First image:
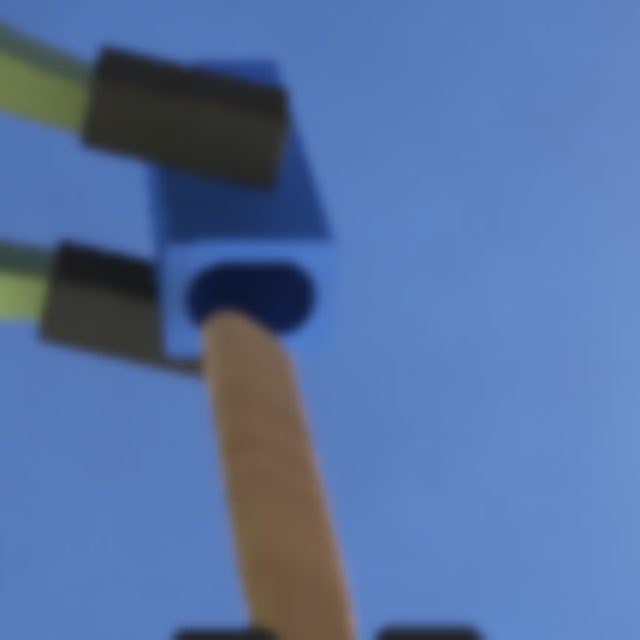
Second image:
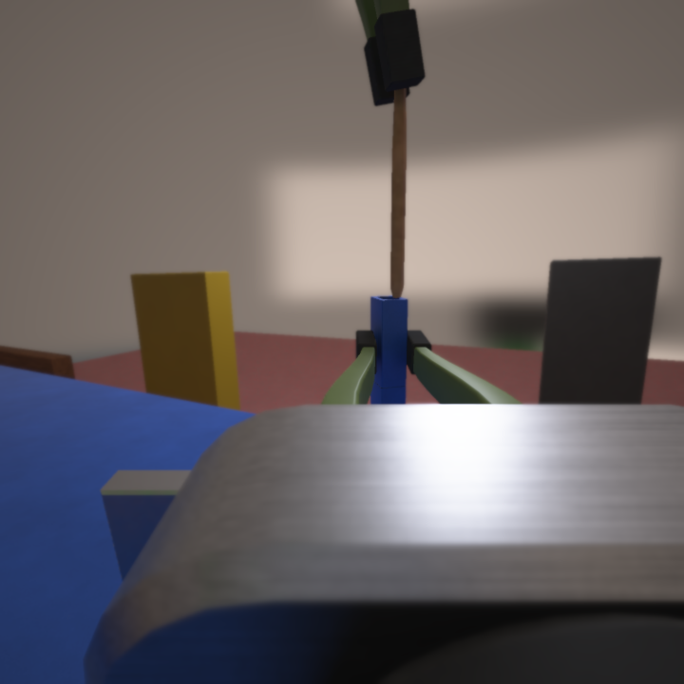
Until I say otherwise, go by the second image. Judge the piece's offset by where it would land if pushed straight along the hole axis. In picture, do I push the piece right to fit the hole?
No
